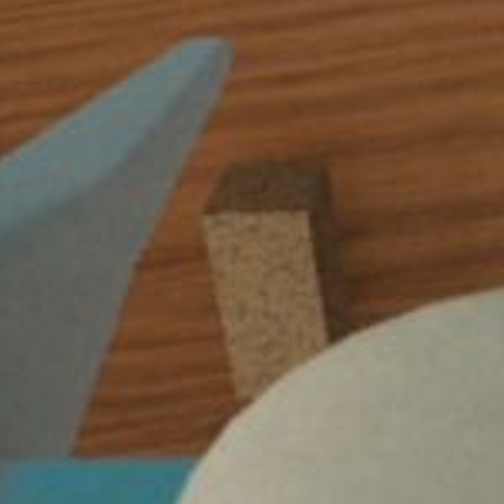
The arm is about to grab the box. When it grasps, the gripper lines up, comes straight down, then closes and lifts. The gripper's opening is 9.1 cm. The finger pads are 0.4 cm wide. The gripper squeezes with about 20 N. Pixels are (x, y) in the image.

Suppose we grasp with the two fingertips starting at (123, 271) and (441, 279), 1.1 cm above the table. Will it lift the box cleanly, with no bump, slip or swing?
Yes.
